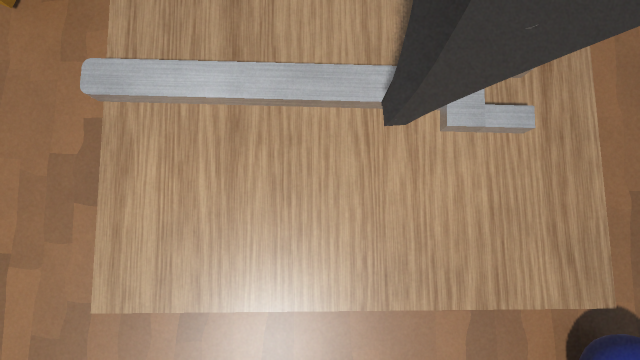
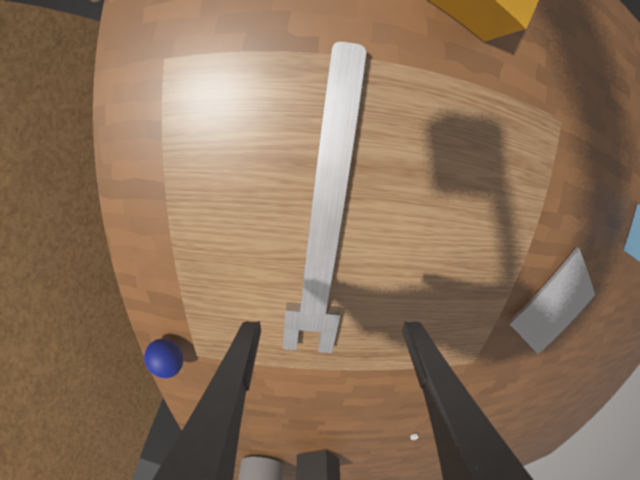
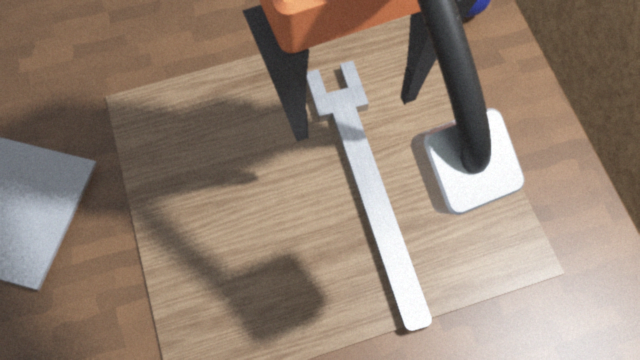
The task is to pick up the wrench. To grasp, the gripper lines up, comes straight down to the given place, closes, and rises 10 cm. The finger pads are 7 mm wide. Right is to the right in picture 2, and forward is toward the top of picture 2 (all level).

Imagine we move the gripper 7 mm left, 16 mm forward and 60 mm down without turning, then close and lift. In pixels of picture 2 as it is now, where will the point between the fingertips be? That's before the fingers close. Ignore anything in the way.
(317, 242)

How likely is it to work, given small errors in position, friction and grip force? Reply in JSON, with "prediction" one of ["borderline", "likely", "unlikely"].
{"prediction": "borderline"}

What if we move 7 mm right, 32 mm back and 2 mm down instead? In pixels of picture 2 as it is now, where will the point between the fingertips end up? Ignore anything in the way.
(342, 365)

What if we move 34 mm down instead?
(330, 288)
